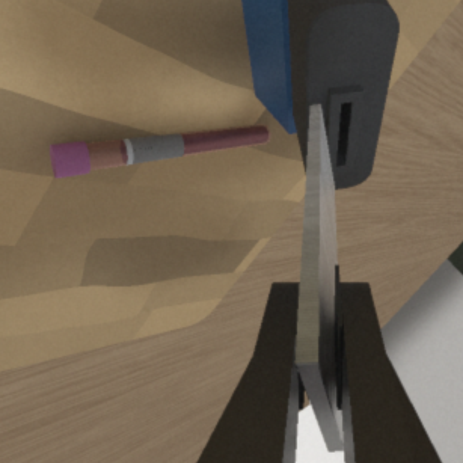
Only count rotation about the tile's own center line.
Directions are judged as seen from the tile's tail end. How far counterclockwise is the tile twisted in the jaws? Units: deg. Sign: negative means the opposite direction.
8.4

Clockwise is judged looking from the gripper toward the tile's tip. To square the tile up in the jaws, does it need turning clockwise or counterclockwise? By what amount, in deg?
Clockwise, 8.4°

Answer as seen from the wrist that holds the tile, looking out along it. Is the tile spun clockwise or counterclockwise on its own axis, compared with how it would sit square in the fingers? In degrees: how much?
Counterclockwise, 8.4°
